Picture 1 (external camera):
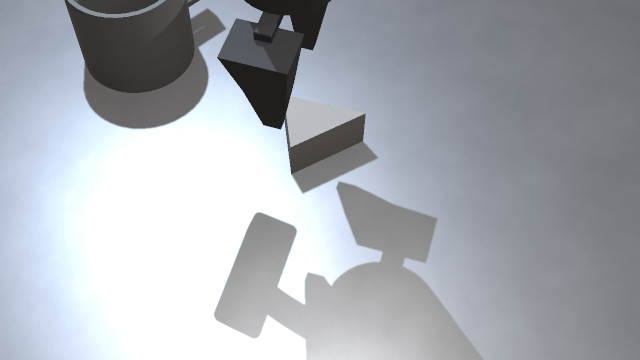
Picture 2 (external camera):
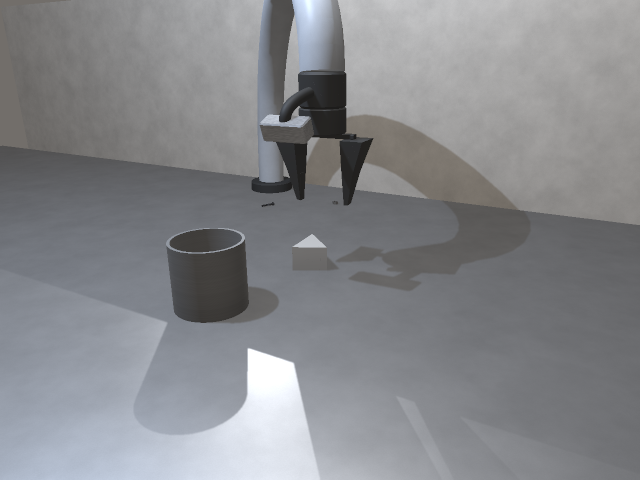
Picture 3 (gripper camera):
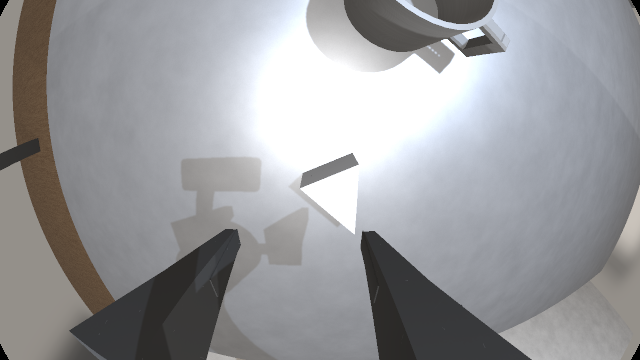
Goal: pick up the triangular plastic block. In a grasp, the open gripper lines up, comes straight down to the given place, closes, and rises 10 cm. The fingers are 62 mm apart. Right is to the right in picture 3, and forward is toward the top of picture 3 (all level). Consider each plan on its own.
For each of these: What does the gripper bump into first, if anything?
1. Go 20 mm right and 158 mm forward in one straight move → Nothing
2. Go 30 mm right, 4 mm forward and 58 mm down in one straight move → Nothing
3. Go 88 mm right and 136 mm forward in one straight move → Nothing
